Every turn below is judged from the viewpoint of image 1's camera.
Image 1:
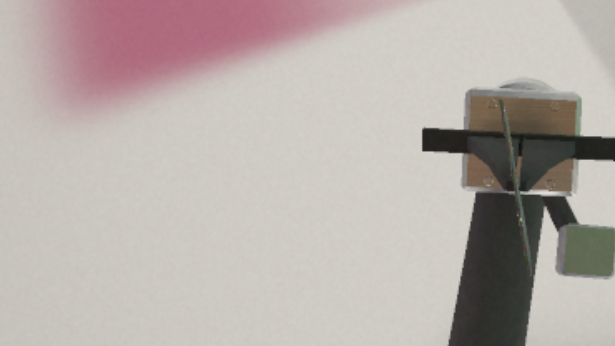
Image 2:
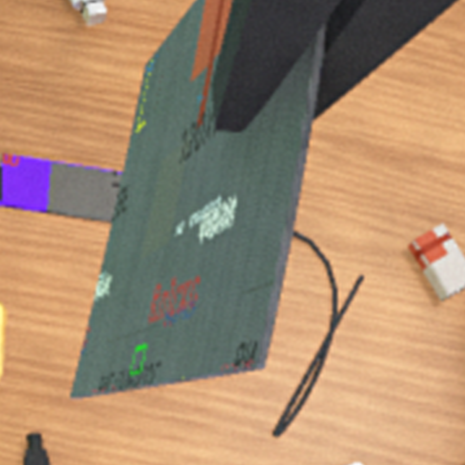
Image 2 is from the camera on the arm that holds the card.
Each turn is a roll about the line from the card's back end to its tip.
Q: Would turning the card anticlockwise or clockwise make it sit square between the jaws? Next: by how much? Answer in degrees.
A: 12° clockwise
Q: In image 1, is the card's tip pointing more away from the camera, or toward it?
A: toward
